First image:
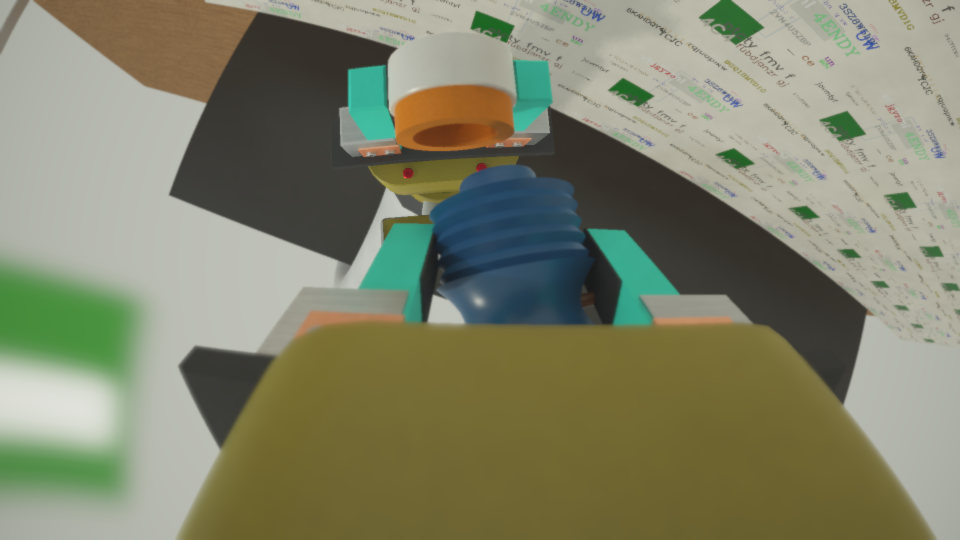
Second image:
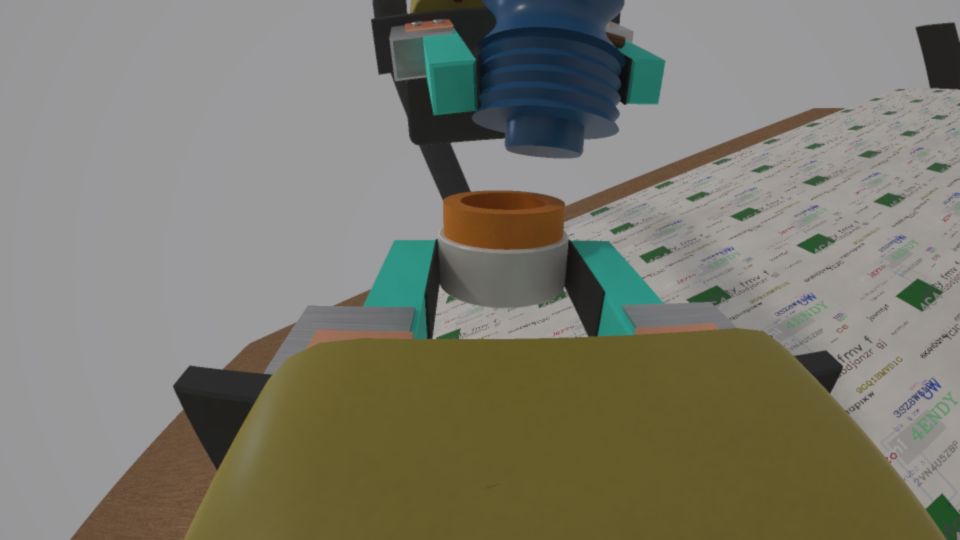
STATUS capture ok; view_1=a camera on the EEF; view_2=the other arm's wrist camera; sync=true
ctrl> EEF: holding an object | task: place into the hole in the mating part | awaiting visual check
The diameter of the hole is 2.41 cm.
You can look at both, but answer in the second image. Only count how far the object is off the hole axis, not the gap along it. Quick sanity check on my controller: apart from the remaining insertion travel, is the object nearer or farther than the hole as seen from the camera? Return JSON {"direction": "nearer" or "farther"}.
{"direction": "farther"}
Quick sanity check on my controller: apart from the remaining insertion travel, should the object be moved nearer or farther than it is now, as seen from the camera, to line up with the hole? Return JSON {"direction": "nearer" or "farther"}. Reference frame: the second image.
{"direction": "nearer"}
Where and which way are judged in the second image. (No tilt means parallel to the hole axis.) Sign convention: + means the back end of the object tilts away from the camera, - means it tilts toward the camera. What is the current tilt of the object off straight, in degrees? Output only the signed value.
+12
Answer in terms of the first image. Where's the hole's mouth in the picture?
(455, 136)
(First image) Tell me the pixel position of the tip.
(496, 179)
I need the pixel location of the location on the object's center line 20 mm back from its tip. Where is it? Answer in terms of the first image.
(510, 249)
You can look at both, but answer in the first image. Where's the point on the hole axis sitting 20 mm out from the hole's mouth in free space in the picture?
(460, 205)
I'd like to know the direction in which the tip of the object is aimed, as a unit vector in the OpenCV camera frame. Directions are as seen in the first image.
[-0.18, -0.97, 0.14]
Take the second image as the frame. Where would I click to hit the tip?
(543, 152)
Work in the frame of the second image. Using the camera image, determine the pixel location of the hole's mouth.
(504, 200)
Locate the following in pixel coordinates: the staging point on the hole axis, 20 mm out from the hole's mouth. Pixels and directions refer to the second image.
(505, 127)
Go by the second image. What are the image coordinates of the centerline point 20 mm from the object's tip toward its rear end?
(548, 83)
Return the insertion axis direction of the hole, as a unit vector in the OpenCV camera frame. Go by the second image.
[0.00, 0.93, 0.36]
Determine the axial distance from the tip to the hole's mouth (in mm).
13.4 mm
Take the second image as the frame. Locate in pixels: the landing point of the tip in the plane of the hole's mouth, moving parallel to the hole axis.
(541, 200)
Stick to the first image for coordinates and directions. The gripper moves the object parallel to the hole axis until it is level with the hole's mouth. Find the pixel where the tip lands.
(493, 134)
